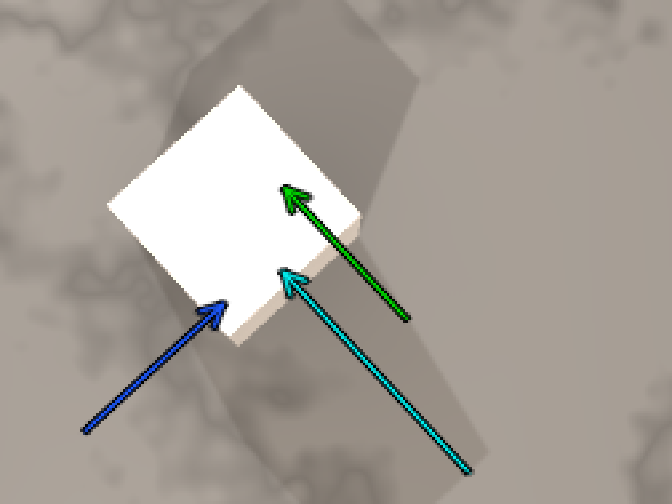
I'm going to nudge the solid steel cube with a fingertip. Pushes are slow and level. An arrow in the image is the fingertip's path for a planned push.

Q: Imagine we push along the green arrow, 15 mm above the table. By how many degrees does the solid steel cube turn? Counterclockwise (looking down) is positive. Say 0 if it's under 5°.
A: 27
